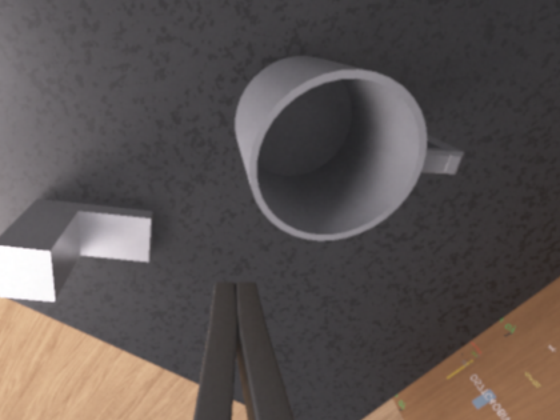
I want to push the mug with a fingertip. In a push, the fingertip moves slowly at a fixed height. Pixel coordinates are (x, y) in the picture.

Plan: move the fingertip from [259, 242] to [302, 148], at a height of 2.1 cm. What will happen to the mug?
It slides along with almost no turn.
